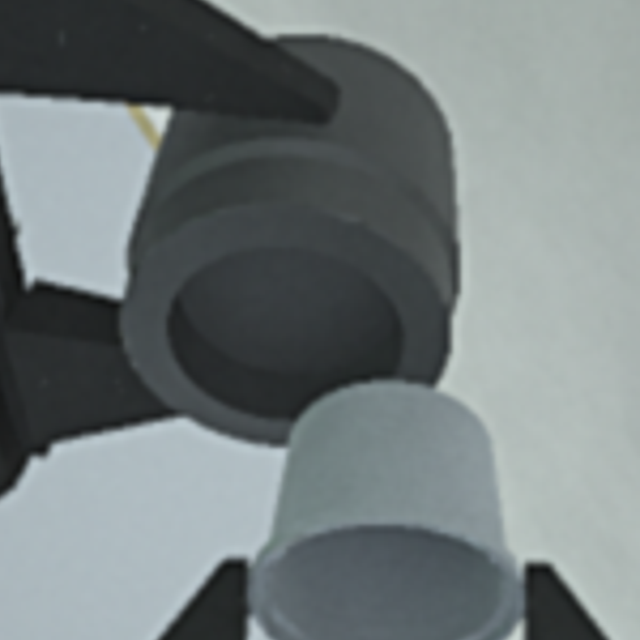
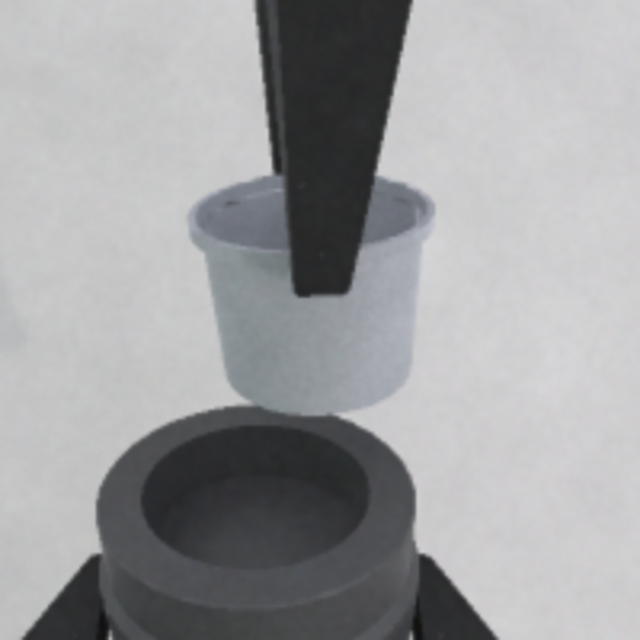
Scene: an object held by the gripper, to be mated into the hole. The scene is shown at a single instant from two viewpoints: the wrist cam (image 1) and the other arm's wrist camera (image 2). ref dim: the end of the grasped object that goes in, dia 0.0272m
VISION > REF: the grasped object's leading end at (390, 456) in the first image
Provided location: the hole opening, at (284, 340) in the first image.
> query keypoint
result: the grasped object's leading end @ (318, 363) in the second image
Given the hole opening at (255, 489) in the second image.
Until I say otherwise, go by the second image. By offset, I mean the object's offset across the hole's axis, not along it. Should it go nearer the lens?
Yes

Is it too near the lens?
No

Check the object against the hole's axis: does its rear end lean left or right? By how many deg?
2° left

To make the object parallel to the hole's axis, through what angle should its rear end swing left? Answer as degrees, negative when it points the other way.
-2

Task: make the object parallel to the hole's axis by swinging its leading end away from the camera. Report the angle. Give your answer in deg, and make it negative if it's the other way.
-1

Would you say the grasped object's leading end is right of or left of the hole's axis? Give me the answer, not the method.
right

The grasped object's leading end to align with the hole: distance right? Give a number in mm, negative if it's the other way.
-9
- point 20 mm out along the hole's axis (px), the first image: (271, 454)
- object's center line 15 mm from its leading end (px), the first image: (387, 546)
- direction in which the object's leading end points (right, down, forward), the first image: [0.02, -0.68, 0.73]
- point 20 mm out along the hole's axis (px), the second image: (249, 363)
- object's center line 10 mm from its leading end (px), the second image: (315, 301)
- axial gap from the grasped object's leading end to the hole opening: 11 mm
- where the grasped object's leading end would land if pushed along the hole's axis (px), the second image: (317, 428)
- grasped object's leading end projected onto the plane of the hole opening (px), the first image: (391, 394)
